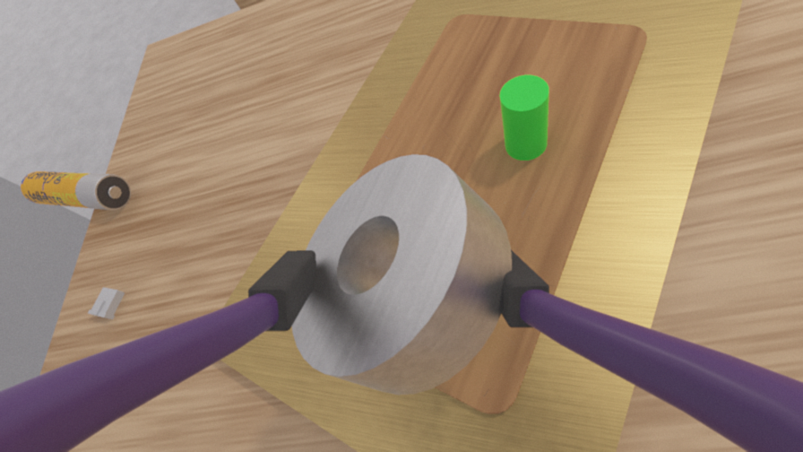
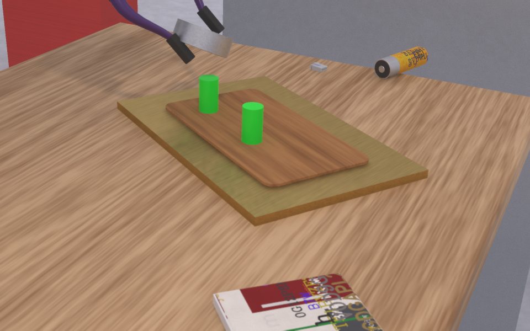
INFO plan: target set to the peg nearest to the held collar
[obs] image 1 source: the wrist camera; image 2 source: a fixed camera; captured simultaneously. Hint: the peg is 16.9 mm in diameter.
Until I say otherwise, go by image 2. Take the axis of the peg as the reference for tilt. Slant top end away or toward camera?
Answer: toward
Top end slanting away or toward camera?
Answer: away
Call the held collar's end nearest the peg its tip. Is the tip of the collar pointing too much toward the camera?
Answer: Yes
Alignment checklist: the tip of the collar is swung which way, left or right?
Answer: left
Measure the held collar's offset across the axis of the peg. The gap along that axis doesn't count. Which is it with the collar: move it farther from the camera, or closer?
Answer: Move it closer to the camera, 7 mm.
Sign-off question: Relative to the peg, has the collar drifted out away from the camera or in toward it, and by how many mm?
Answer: Out away from the camera, 7 mm
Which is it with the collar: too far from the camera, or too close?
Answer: Too far from the camera, 7 mm.
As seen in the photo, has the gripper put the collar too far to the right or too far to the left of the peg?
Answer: It has put it too far to the left.
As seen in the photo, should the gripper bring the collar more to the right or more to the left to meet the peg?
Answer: It should bring it more to the right.
